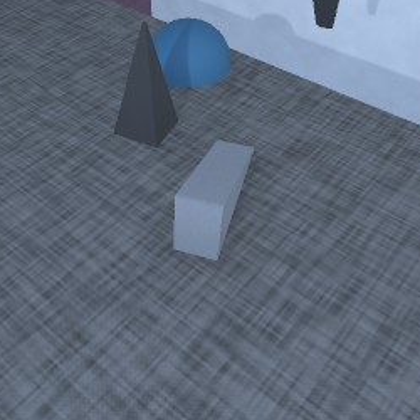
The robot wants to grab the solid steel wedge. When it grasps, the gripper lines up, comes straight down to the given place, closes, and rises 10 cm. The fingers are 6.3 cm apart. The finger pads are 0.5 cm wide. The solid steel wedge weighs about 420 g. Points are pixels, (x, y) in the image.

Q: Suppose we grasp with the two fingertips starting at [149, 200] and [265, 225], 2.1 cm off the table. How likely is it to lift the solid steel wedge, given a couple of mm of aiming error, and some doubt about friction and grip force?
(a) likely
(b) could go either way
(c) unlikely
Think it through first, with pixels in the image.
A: Way in: clear.
The fingers overlap it by 1.7 cm from their tips.
Width at the pads: 2.4 cm
Once gripped, the pads press on it head-on.
Weight: about 420 g
Center of mass: [212, 194], 2.2 cm horizontally from the middle of where it's gripped
The pads can hold that.
Answer: a
